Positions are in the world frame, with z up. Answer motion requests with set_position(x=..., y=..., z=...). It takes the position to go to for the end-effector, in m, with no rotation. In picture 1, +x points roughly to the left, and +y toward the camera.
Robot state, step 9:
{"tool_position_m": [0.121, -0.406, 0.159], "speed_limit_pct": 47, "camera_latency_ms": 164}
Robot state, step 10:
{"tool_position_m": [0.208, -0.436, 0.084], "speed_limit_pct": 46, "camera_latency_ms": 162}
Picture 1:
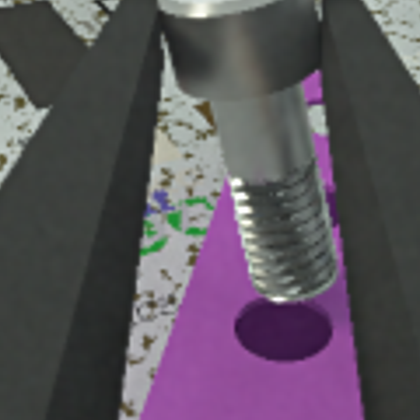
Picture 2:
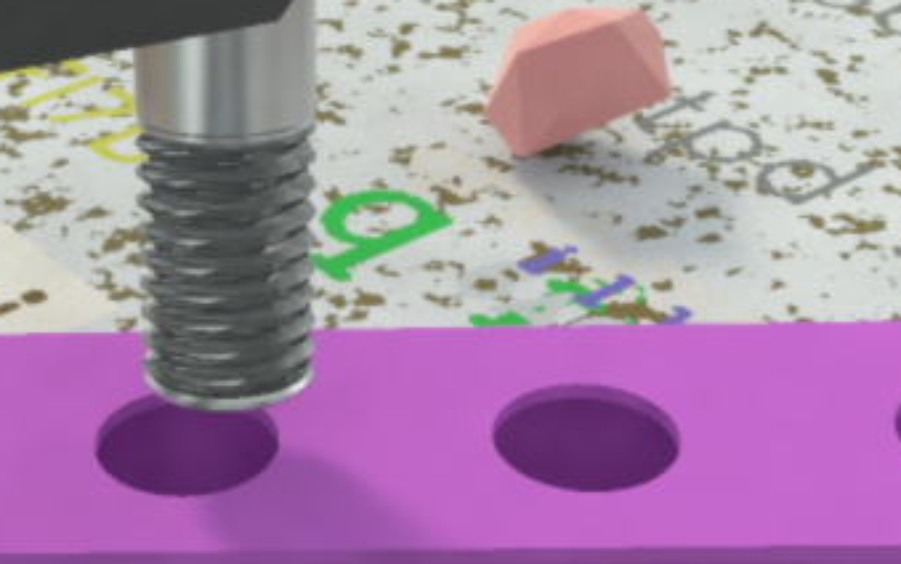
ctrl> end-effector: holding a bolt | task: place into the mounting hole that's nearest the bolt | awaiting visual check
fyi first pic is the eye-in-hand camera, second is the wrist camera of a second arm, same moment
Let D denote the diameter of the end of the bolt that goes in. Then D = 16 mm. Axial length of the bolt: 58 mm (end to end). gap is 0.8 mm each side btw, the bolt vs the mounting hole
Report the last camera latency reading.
162 ms
